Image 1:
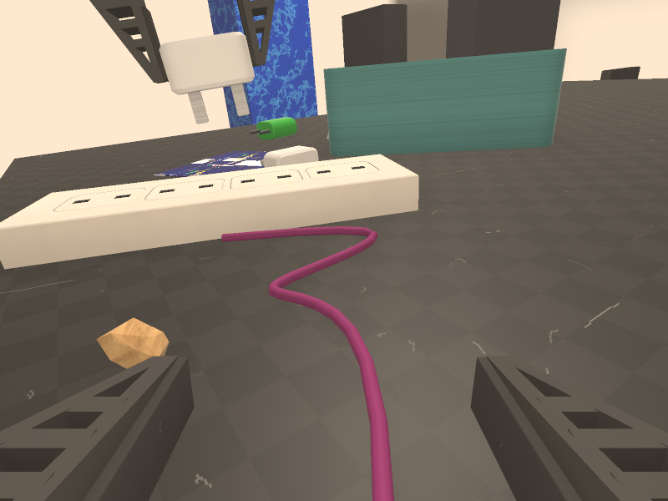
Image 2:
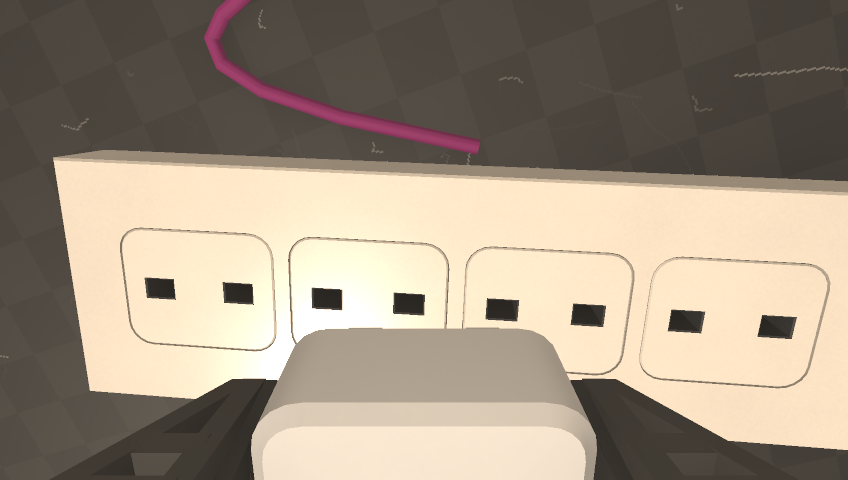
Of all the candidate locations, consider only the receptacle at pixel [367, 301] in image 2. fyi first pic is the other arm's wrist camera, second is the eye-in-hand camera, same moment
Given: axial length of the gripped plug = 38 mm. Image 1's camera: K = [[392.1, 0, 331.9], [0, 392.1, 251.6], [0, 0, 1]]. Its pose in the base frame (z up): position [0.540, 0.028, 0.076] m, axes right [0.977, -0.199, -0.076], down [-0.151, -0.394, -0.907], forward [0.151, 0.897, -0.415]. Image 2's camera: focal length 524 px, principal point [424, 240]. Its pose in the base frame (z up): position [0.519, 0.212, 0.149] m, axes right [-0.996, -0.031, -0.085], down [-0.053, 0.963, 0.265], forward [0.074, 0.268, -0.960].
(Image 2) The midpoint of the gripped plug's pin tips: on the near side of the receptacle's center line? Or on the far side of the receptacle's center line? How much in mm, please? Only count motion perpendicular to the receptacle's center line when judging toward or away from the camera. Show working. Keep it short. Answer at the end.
Image 2: leading end at [423, 335], receptacle at [367, 301]
Image 1: leading end at [223, 119], receptacle at [266, 178]
Let g be the gap along the axis, d the offset away from image 2's camera, and s the offset to the right in image 2
s ≈ 14.3 mm
In image 2 it looks 1.1 mm out along the axis: 0.42 g + 0.9 d - 0.11 s = 1.1
In image 1 it looks 33.8 mm out along the axis: 0.97 g + 0.22 d + 0.06 s = 33.8
Solving: g = 37.2 mm, d = -14.4 mm
Final answer: 14.4 mm to the near side
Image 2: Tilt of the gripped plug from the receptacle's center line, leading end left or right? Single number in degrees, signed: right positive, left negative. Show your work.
Leading end at [423, 335]
30 mm back along its center line: [423, 442]
If it were straight, that would be at [405, 433]
The difference has a component of 20.8 px right
At about 7.36 px/mm, that's 20.8 / 7.36 = 2.8 mm
Its rear end leans asin(2.8 / 30) = 5° that way, so its leading end points left
Final answer: -5
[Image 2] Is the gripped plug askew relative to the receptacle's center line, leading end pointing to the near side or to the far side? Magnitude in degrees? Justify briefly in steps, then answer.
Leading end at [423, 335]
30 mm back along its center line: [423, 442]
If it were straight, that would be at [405, 433]
The difference has a component of 2.3 px to the far side
At about 6.34 px/mm, that's 2.3 / 6.34 = 0.4 mm
Its rear end leans asin(0.4 / 30) = 1° that way, so its leading end points to the near side
Final answer: 1 deg to the near side
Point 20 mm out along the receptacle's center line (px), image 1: [261, 145]
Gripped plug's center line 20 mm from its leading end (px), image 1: [212, 79]
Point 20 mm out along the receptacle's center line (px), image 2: [351, 334]
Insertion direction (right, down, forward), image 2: [0.09, -0.26, 0.96]
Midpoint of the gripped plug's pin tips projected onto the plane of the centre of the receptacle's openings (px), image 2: [436, 272]
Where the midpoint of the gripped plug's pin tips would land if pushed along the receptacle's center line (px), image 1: [235, 186]
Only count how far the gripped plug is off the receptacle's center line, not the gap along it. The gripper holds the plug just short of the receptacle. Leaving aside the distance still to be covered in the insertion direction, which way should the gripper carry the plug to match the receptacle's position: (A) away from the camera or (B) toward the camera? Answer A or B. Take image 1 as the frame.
A
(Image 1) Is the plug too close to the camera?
Yes.
